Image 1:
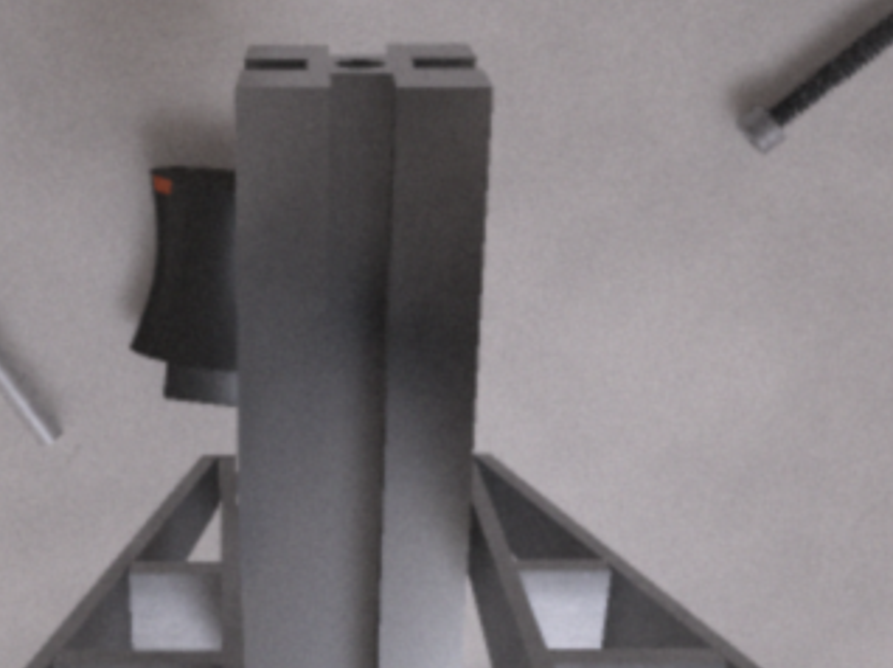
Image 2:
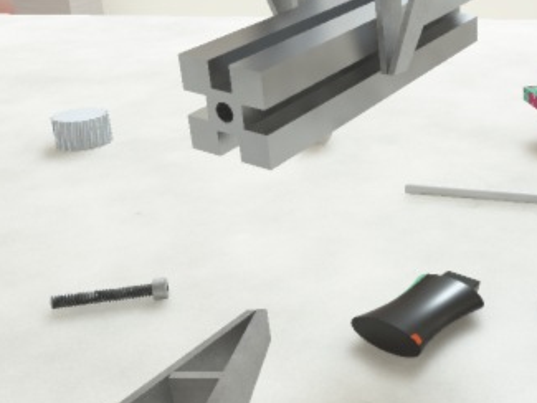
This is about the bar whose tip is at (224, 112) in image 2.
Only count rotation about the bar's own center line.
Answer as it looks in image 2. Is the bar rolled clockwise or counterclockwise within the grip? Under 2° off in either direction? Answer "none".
clockwise

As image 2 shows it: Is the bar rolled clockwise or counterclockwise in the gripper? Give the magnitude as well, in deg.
clockwise, 5°

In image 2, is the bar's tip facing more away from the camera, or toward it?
toward

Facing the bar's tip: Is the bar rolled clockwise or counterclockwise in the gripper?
clockwise
